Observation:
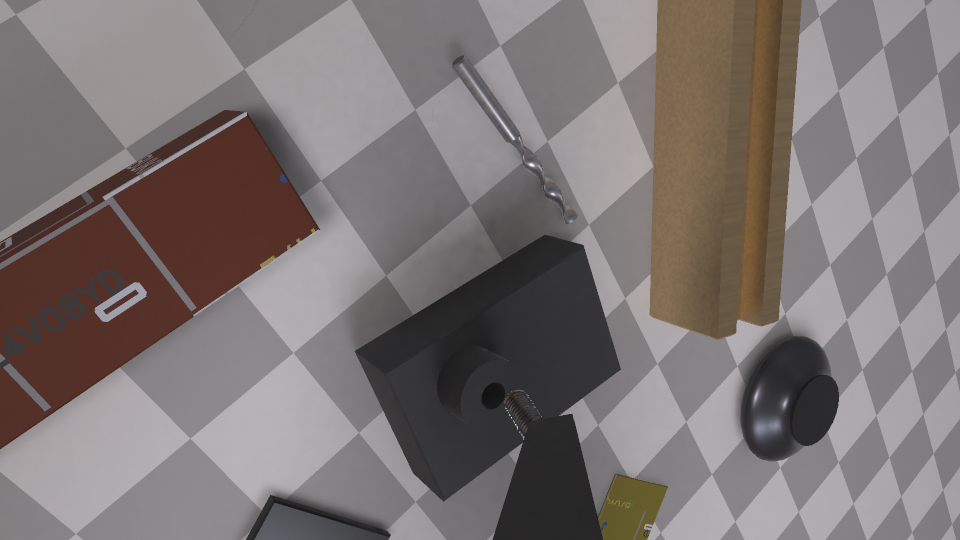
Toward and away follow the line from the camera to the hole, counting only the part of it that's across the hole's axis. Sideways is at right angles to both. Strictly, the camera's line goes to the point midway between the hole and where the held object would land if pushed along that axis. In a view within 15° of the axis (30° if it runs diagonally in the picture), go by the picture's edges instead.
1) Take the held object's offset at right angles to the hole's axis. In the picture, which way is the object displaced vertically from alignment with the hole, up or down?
Up
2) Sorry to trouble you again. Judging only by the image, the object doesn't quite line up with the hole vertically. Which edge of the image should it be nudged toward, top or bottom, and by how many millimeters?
Bottom, 2.1 mm
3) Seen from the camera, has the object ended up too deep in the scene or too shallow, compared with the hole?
Too shallow
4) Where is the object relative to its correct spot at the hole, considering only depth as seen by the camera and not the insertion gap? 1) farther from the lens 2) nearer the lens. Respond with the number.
2
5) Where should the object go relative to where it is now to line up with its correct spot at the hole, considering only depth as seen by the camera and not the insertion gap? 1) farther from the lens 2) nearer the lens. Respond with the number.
1
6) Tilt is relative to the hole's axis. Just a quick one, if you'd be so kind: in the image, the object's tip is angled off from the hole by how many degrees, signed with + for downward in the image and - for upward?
-18.4°
